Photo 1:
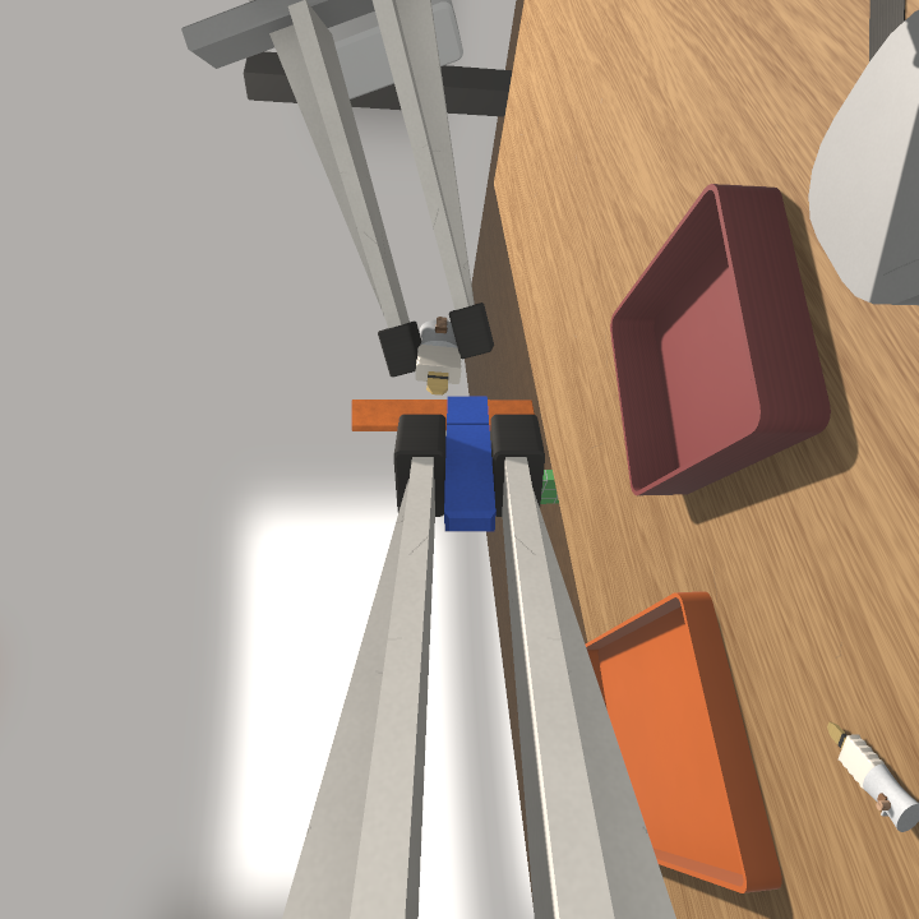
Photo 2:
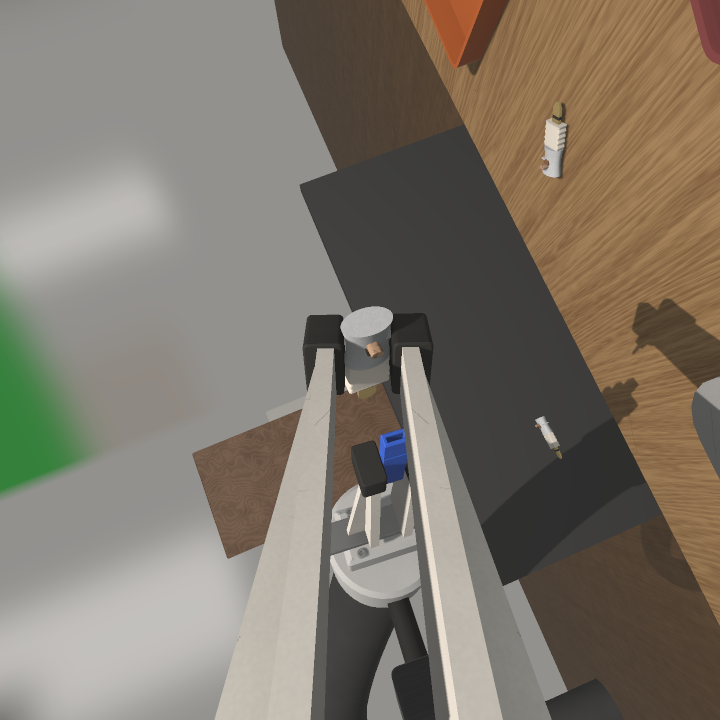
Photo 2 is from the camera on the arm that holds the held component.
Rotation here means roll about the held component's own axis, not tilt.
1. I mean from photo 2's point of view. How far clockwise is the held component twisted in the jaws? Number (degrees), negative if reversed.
-22
